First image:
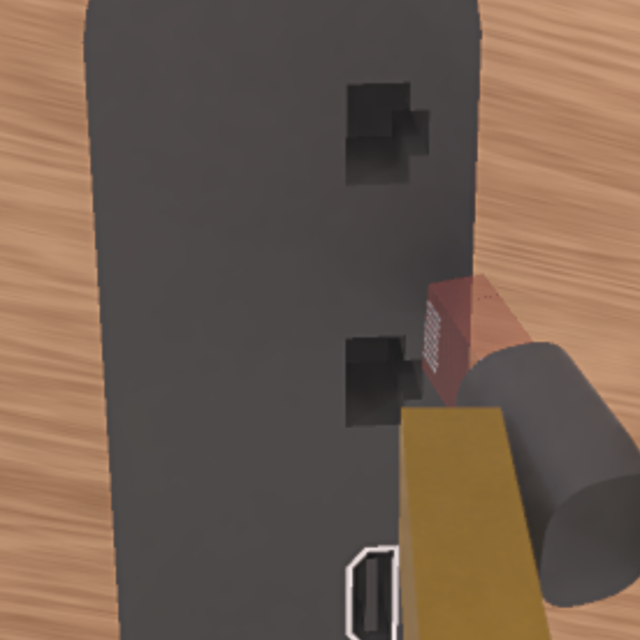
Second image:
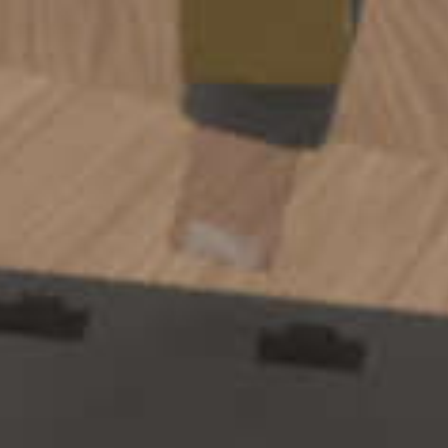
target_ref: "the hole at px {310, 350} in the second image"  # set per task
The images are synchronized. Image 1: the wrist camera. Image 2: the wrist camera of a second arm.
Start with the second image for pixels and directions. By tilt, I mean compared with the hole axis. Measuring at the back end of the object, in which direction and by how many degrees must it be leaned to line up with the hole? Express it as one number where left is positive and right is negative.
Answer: +10°
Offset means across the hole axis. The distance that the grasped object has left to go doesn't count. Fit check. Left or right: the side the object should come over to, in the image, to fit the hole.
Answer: Right
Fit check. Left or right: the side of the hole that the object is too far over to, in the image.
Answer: Left
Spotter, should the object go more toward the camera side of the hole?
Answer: Yes
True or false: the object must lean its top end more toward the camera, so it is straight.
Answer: True
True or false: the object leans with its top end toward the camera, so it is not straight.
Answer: False
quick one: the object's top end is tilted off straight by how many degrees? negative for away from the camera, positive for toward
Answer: -14°
